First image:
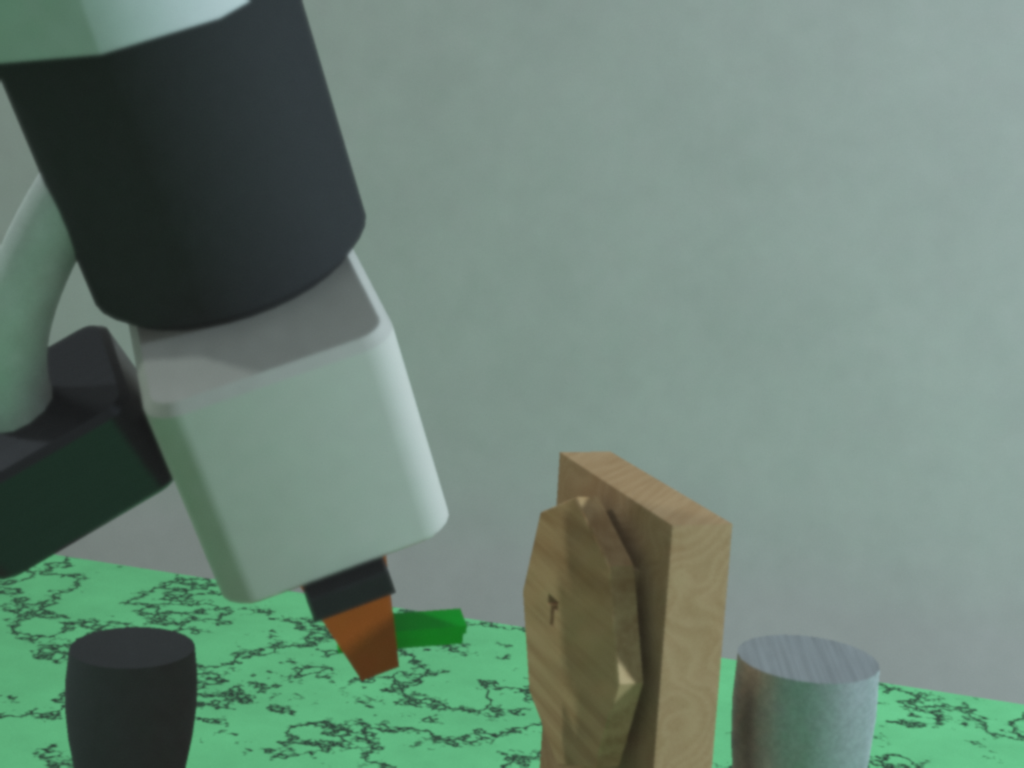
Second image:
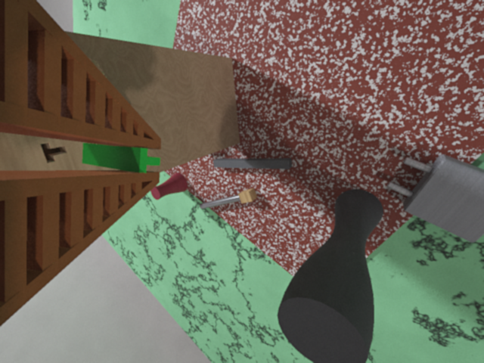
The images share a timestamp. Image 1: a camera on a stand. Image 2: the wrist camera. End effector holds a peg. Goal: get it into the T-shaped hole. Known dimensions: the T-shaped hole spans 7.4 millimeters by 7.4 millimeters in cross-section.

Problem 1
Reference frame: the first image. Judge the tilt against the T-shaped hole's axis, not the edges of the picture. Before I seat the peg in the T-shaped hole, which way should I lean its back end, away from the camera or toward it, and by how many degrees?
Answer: Toward the camera, by 3 degrees.
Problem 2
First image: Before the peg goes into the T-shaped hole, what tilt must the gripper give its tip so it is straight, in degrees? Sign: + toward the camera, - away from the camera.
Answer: -3°
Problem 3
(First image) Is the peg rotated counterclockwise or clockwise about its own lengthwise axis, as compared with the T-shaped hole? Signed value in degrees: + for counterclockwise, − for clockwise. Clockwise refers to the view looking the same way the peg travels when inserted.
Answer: -18
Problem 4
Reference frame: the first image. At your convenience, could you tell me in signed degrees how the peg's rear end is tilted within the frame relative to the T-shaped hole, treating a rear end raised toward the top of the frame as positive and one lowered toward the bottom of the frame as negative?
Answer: -2°
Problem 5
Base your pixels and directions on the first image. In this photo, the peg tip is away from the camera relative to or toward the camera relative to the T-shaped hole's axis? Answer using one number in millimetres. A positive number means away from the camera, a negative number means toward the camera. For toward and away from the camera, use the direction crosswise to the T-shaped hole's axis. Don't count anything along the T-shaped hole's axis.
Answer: +2.0
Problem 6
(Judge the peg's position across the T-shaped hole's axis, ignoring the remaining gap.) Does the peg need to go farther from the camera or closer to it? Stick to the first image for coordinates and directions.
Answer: Closer to the camera, by 2.0 mm.
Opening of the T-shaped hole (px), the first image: (552, 611)
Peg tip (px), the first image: (462, 628)
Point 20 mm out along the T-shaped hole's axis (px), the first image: (475, 615)
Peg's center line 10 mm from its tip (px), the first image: (422, 631)
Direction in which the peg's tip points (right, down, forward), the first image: [0.96, -0.03, 0.27]
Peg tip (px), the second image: (93, 153)
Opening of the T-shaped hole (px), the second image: (55, 151)
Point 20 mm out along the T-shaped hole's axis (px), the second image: (78, 153)
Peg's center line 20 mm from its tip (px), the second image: (128, 158)
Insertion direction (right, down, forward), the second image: [-0.84, -0.10, 0.53]
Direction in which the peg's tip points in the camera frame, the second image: [-0.86, -0.12, 0.49]
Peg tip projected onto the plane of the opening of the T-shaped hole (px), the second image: (66, 151)
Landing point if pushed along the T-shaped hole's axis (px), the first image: (550, 624)
